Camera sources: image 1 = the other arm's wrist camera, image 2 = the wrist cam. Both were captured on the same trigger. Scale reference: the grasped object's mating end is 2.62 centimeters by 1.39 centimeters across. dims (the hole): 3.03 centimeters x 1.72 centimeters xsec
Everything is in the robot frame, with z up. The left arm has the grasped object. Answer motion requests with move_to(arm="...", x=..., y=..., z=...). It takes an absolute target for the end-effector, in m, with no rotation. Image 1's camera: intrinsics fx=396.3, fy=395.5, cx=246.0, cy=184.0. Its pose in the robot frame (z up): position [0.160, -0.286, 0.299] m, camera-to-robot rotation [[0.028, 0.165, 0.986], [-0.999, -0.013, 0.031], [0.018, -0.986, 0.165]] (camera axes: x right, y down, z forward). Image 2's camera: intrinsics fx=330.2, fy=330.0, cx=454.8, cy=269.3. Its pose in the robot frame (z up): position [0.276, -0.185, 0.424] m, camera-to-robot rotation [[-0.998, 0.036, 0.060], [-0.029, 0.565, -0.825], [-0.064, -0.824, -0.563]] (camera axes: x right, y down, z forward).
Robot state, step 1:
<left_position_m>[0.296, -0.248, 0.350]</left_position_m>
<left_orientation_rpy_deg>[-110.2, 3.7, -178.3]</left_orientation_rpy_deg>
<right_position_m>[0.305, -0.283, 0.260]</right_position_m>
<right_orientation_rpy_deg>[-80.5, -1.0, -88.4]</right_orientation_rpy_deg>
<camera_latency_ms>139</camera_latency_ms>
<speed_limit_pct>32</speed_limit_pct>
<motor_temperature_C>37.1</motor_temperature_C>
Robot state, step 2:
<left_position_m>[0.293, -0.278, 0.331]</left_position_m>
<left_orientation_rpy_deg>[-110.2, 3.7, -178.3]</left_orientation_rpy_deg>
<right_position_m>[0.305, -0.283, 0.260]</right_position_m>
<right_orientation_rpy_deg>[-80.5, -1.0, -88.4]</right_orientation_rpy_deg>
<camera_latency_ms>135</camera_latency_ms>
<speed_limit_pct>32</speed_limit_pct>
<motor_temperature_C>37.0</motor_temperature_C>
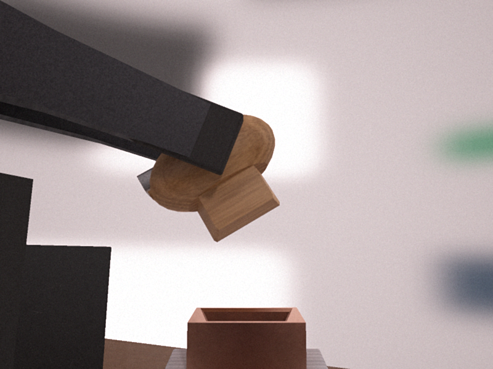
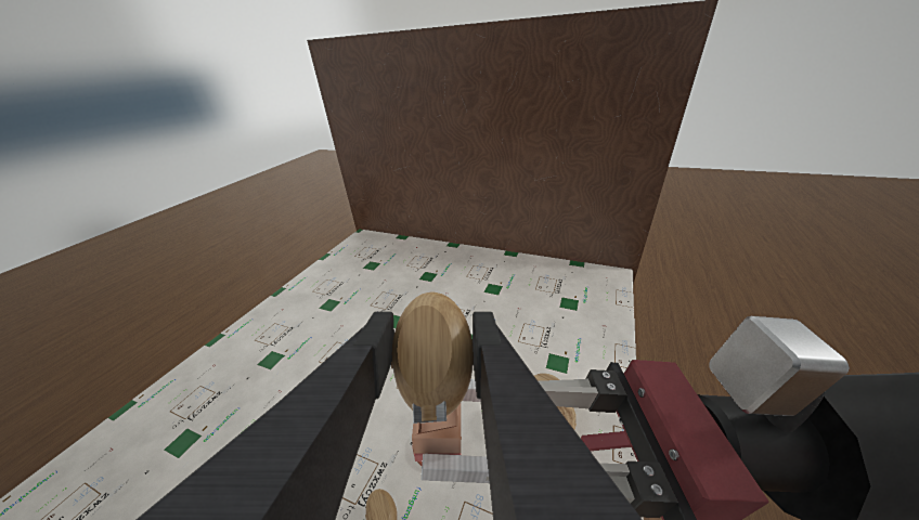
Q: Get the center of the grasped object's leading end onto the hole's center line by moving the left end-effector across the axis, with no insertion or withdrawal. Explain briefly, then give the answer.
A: Now at [0.293, -0.278, 0.331]
Move by [0.005, 0.001, 0.000]
x: 0.293 + 0.005 = 0.298
y: -0.278 + 0.001 = -0.277
z: 0.331 + 0.000 = 0.331
So: move_to(arm="left", x=0.298, y=-0.277, z=0.331)
